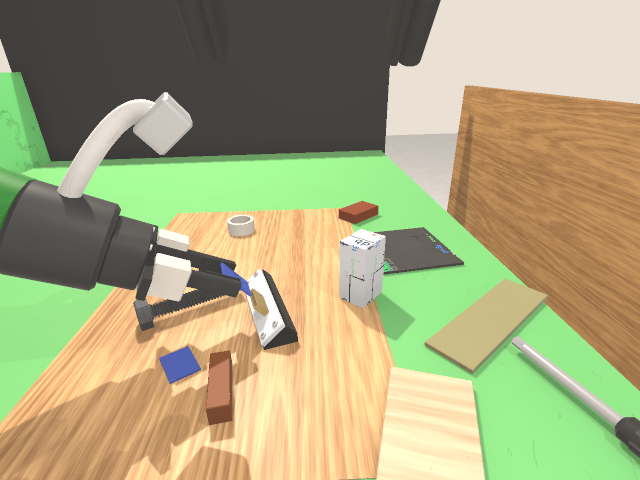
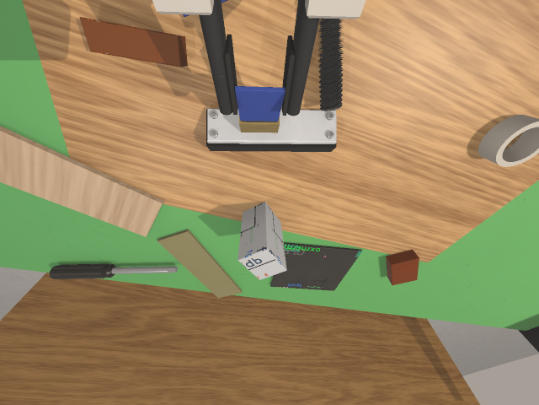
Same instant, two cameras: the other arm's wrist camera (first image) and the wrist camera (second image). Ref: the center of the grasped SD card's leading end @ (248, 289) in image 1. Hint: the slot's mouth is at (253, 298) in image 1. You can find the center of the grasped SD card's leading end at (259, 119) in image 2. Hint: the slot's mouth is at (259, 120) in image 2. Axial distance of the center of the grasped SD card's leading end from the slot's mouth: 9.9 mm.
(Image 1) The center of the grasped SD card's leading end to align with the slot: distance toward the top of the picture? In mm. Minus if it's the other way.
-4
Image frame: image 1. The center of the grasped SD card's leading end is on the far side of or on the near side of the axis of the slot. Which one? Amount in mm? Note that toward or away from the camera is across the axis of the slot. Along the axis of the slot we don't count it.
2 mm to the near side
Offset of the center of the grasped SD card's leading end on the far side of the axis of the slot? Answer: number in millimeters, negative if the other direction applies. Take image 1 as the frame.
-2
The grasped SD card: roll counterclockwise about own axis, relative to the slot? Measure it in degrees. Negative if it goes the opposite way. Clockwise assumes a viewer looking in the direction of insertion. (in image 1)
0
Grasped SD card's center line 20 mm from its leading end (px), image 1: (232, 276)
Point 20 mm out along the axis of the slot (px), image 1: (237, 286)
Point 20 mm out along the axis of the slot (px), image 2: (259, 103)
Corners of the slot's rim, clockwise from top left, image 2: (241, 117), (277, 118), (277, 122), (241, 122)
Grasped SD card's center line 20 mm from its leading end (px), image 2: (259, 102)
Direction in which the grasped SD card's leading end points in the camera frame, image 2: [-0.05, 0.00, 1.00]
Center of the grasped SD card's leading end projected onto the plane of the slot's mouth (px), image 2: (259, 126)
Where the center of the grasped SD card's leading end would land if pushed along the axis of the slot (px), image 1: (256, 294)
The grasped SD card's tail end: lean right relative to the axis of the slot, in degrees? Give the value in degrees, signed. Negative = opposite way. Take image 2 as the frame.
1
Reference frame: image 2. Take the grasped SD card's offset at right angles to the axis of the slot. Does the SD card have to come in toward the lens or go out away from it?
out
